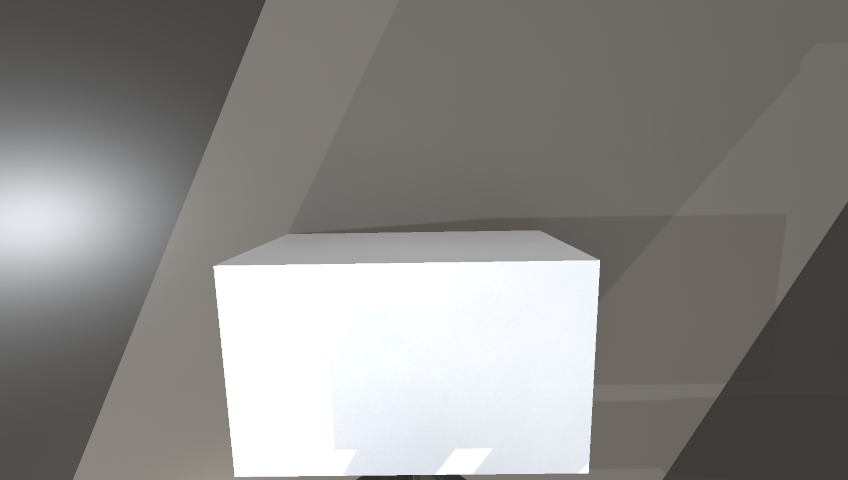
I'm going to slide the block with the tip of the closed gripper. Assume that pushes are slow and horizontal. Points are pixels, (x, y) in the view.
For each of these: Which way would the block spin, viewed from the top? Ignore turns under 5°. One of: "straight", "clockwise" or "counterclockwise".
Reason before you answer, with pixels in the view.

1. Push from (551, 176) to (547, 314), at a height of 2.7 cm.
Center of mass: (412, 333)
Looking along the push, its line passes 4.3 cm left of the center of mass.
Pushing on the left turns it clockwise.
Answer: clockwise
